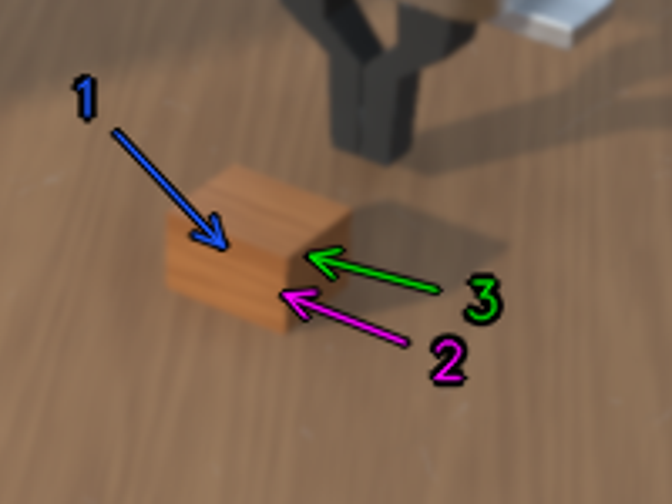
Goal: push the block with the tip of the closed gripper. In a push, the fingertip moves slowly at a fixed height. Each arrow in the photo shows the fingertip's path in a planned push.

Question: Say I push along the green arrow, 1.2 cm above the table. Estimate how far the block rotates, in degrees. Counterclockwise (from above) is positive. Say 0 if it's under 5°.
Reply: 0
